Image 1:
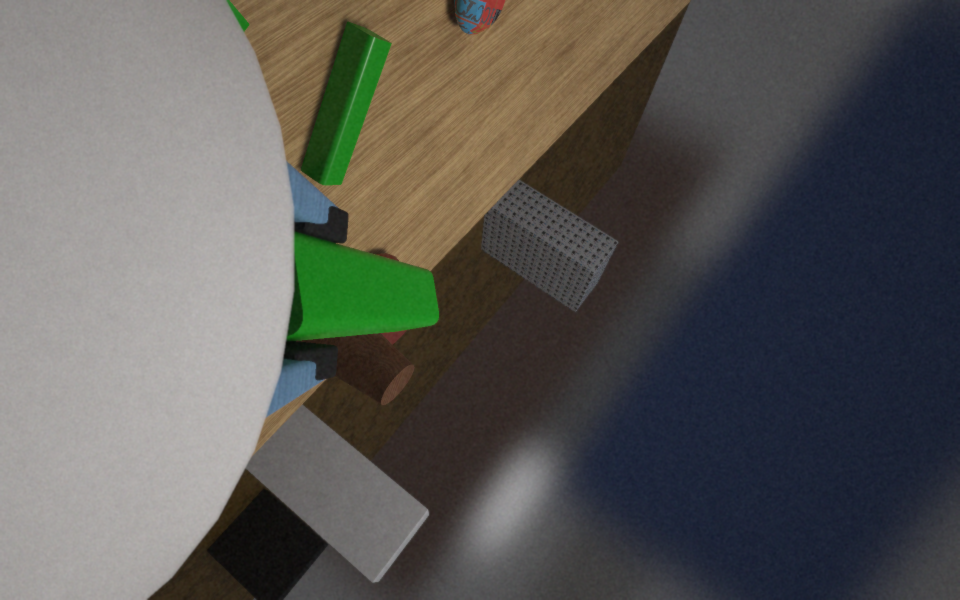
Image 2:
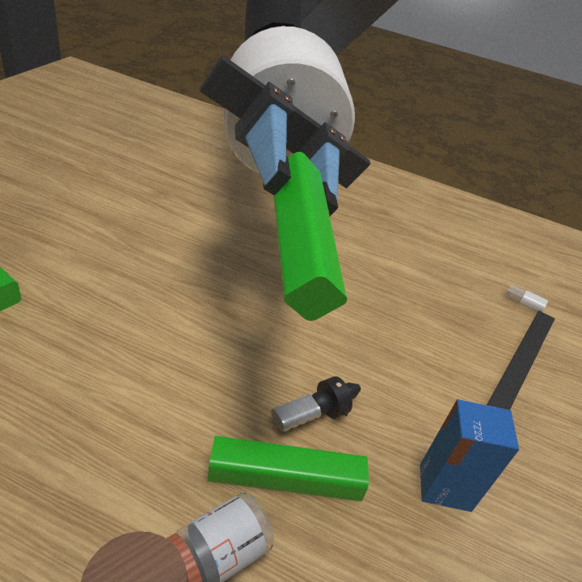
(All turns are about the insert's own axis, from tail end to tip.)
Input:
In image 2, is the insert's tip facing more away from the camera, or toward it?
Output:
Toward
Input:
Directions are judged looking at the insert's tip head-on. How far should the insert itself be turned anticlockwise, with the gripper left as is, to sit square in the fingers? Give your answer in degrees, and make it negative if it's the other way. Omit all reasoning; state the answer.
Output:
14
